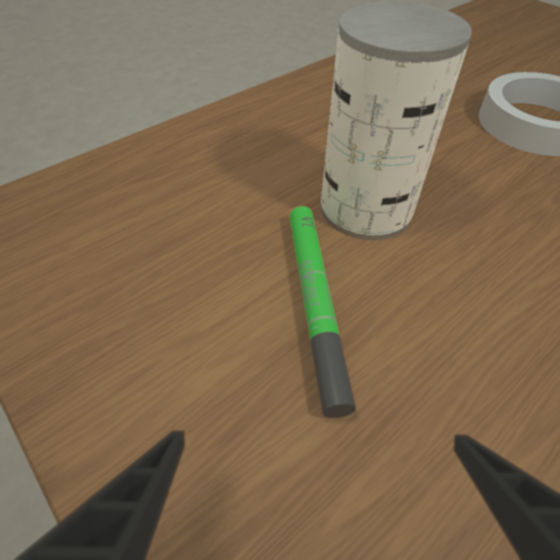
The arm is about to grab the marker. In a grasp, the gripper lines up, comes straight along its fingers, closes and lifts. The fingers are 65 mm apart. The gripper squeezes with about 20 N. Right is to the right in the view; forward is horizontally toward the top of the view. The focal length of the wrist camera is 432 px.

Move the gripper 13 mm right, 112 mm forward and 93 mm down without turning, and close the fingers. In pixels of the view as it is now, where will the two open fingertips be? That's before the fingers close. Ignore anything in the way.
(260, 300) and (374, 301)

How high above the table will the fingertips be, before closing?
9 mm

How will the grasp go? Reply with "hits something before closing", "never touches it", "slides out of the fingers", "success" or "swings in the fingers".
success
